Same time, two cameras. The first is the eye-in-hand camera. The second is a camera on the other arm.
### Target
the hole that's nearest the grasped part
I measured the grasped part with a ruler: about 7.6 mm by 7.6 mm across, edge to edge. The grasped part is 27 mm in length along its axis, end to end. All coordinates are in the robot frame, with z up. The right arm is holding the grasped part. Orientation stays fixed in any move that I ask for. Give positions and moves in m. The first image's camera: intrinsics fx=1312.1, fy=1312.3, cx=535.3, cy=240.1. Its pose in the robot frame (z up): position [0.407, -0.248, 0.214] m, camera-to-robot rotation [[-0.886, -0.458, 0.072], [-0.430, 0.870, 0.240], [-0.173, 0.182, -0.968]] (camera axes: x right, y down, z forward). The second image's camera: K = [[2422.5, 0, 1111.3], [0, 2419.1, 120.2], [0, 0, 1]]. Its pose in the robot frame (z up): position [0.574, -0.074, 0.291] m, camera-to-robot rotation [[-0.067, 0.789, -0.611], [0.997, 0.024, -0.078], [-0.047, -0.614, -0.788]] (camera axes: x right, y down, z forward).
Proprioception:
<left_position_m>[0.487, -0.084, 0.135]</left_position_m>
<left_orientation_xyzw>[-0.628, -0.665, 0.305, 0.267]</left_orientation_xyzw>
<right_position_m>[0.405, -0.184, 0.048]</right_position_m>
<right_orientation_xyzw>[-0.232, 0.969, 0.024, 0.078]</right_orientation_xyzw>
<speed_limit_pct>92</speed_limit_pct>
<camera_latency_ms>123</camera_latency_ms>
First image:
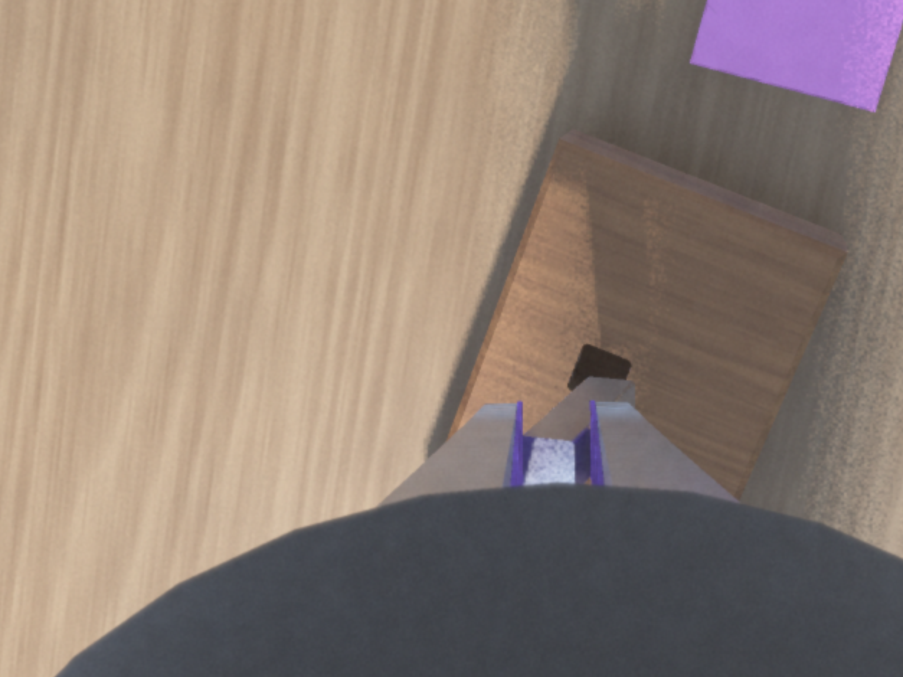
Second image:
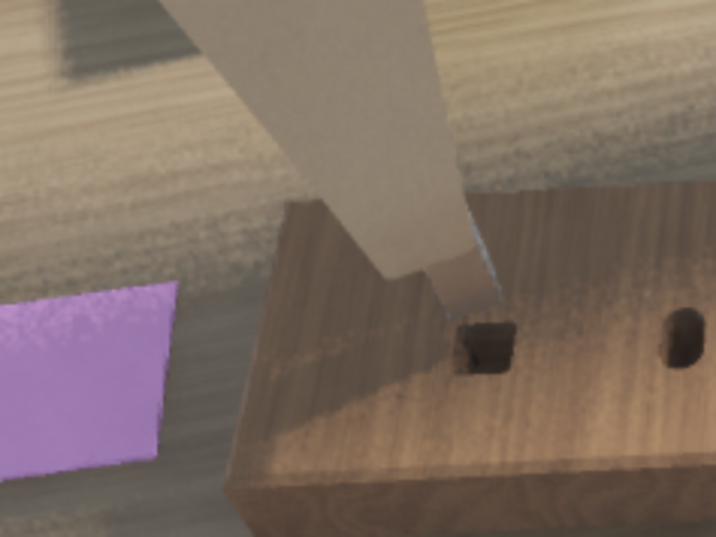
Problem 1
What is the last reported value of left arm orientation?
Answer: [-0.628, -0.665, 0.305, 0.267]
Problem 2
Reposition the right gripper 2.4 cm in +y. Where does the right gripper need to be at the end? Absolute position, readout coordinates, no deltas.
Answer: [0.405, -0.160, 0.048]
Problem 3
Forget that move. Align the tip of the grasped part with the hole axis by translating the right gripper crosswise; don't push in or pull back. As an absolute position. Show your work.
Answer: Now at [0.405, -0.184, 0.048]
Move by [0.003, 0.000, 0.000]
x: 0.405 + 0.003 = 0.408
y: -0.184 + 0.000 = -0.184
z: 0.048 + 0.000 = 0.048
Answer: [0.408, -0.184, 0.048]
